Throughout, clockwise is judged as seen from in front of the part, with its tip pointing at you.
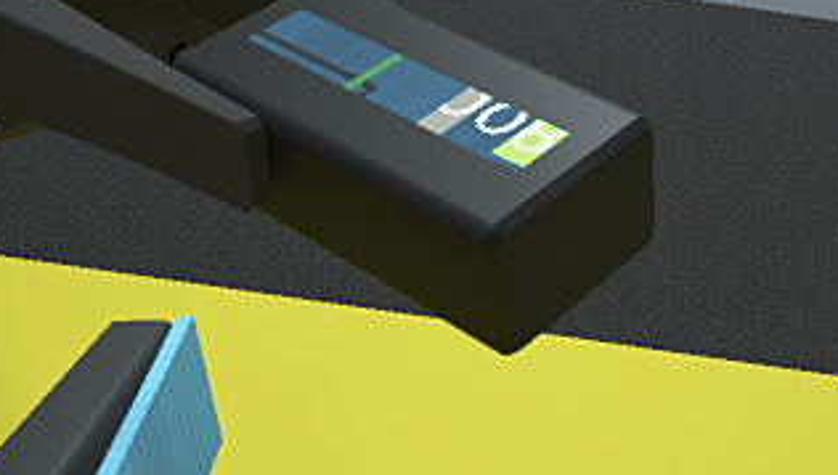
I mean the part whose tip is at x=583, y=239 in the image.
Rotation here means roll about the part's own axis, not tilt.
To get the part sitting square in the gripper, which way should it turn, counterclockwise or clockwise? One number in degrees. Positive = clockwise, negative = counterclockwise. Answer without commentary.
11
